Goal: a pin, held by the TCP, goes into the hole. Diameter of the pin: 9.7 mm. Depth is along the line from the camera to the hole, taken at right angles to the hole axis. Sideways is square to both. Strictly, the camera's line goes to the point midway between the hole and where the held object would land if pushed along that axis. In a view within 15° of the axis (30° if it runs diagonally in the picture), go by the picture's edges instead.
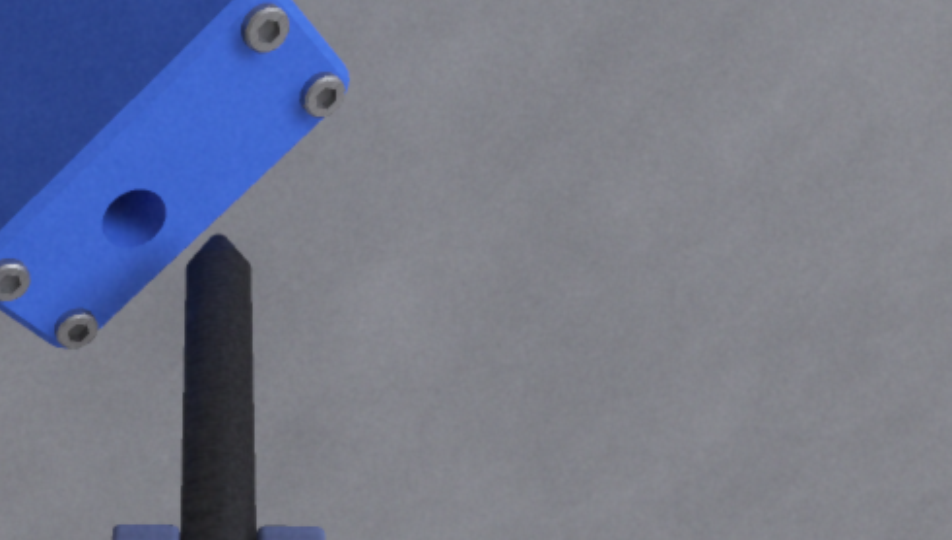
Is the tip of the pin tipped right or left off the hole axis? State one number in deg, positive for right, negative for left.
+28
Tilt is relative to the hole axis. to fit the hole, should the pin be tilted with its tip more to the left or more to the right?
left
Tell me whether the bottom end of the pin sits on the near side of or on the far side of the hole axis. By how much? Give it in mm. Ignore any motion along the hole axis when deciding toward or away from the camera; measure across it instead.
far side, 6.8 mm
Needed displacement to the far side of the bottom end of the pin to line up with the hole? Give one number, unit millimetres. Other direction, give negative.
-6.8
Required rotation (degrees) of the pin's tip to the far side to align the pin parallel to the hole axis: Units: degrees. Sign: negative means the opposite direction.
+6
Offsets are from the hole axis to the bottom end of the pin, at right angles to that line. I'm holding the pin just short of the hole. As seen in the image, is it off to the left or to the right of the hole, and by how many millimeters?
To the right, 8.7 mm
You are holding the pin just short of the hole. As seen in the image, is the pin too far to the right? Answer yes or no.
Yes
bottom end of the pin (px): (218, 239)
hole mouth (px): (134, 219)
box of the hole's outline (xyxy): [102, 189, 166, 247]
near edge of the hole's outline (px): (118, 196)
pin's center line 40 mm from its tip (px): (218, 479)
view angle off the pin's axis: 52 deg
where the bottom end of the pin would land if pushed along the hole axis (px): (200, 215)
